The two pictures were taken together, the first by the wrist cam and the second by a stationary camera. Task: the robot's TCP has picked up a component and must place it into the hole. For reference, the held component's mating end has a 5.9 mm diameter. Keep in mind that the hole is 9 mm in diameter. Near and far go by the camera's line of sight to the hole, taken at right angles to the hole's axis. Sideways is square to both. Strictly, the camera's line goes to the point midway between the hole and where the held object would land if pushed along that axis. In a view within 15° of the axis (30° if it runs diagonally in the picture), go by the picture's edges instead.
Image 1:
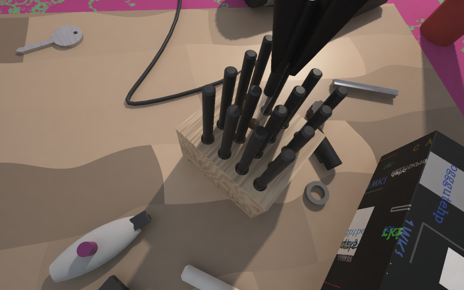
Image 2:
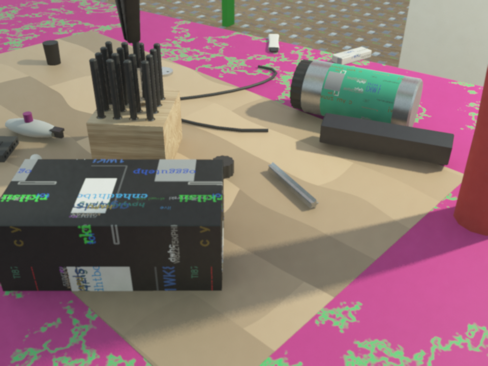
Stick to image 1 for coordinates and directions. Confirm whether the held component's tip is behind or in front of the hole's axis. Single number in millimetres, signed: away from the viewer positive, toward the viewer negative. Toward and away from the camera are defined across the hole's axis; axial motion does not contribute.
0
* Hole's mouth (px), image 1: (253, 123)
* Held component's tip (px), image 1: (255, 123)
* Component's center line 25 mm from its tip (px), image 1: (264, 103)
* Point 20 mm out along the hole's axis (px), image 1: (259, 108)
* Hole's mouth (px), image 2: (142, 104)
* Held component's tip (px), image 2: (141, 103)
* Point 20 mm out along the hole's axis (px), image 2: (140, 84)
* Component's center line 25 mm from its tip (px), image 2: (139, 78)
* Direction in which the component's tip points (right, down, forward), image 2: [-0.01, 0.84, 0.55]
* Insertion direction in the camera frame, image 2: [-0.01, 0.84, 0.55]
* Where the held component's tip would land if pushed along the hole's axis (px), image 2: (142, 105)
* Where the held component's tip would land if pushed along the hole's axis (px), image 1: (255, 124)
